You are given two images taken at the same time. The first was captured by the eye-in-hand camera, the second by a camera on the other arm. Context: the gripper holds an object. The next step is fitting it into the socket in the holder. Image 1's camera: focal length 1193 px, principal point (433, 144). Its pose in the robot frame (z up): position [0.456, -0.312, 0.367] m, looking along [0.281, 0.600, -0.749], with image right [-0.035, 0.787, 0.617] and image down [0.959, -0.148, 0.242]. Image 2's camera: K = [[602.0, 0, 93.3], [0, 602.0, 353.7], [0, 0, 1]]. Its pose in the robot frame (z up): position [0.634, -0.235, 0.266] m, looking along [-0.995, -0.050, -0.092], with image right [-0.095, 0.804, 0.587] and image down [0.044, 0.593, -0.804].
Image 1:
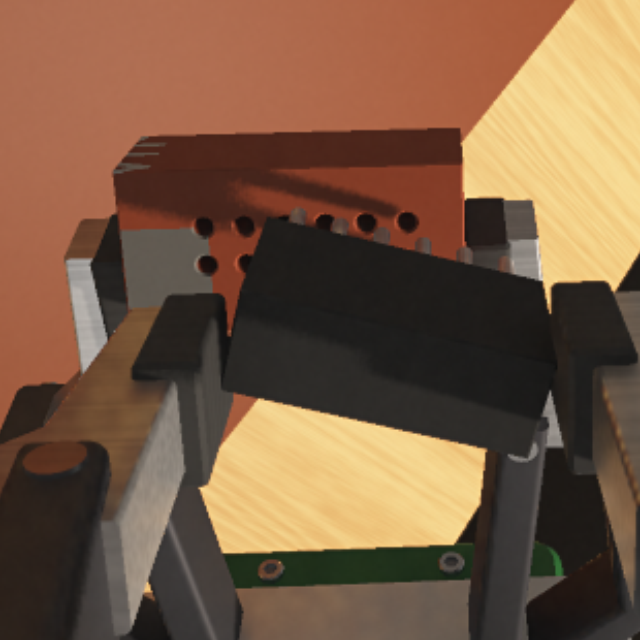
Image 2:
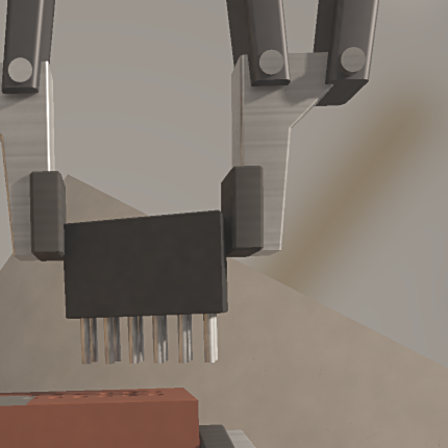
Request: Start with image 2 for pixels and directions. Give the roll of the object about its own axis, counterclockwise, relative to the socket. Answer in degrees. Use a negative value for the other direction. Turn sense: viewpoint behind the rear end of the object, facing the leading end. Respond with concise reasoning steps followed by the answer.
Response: Across its leading end, its midline runs from (90, 362) to (211, 361)
Matched to the socket, that would run from (87, 364) to (210, 359)
So it's rolled about 16° clockwise
So: -16

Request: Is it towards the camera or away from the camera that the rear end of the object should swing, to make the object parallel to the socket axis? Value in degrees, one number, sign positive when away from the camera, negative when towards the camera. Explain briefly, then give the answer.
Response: If it were straight, the object would be seen about 87° from end-on
It's seen about 85° from end-on
Its rear end leans 87 - 85 = 2° towards the camera, so its leading end points away from the camera
So: +2

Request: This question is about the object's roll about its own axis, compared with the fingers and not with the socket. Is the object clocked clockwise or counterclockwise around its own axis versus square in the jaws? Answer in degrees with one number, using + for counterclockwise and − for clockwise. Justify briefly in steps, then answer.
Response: Across its leading end, its midline runs from (90, 362) to (211, 361)
Square in the fingers, that would run from (87, 364) to (210, 359)
So it's rolled about 16° clockwise
So: -16
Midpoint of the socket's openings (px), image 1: (306, 244)
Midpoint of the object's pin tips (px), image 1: (397, 258)
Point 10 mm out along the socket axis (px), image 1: (297, 274)
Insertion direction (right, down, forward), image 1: [0.00, -0.28, 0.96]
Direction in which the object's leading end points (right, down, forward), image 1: [0.00, -0.31, 0.95]
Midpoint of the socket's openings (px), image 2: (93, 394)
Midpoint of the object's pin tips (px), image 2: (148, 361)
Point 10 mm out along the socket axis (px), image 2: (91, 346)
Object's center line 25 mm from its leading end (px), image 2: (144, 239)
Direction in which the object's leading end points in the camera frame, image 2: [0.04, 1.00, 0.07]
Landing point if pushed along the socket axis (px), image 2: (149, 393)
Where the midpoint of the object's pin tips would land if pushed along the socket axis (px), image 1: (398, 239)
